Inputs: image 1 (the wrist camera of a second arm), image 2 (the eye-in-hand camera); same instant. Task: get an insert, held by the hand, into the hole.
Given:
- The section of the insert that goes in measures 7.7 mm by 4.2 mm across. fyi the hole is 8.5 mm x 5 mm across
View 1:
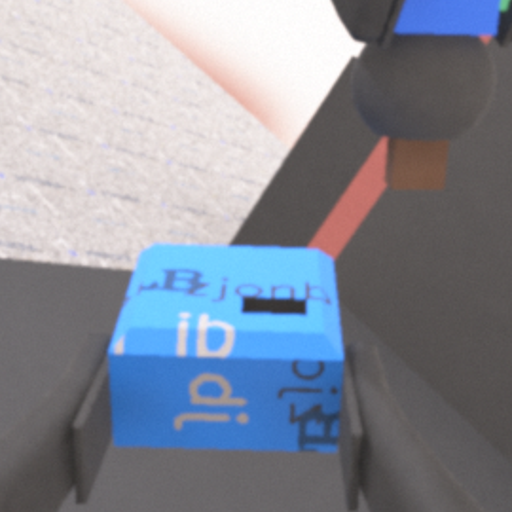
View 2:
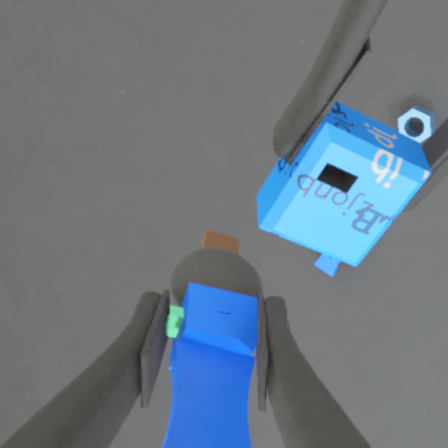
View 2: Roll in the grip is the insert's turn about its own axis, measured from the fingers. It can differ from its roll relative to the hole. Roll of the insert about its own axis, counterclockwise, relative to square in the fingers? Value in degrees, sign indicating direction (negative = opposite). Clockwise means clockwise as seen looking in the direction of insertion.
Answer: -16
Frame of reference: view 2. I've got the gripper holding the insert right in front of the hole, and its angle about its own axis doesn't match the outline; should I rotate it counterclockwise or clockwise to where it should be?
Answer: Rotate it 9° clockwise.
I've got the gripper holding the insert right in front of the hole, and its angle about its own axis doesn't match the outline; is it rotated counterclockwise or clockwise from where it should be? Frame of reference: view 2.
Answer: It's rotated 9° counterclockwise from where it should be.
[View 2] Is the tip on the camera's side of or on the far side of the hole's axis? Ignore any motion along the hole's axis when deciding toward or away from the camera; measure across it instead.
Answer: Far side
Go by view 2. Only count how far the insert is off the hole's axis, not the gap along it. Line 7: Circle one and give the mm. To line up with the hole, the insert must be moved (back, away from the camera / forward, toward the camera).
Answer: Forward, toward the camera, 6.7 mm
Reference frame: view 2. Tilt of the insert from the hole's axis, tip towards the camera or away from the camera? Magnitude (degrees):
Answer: Towards, 4°
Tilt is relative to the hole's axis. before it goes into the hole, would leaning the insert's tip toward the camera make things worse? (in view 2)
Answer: yes
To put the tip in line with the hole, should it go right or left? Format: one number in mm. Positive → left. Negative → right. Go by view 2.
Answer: -27.8
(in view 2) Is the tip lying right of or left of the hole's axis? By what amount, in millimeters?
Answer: Left, 27.8 mm
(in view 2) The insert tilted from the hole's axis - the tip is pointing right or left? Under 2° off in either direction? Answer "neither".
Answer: Right
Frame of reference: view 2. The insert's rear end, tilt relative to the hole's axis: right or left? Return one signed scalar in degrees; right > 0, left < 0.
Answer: -3
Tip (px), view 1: (413, 186)
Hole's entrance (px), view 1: (274, 305)
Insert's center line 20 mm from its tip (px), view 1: (427, 39)
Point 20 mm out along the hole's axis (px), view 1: (279, 154)
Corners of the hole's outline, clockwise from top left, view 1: (242, 296), (306, 298), (307, 315), (240, 313)
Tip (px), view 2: (220, 240)
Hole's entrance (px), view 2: (337, 178)
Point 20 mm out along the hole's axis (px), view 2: (348, 232)
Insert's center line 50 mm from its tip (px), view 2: (208, 433)
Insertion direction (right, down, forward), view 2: [-0.05, -0.71, 0.70]
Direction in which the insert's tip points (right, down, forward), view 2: [0.00, -0.77, 0.64]
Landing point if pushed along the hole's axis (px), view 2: (220, 214)
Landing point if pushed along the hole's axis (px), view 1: (407, 248)
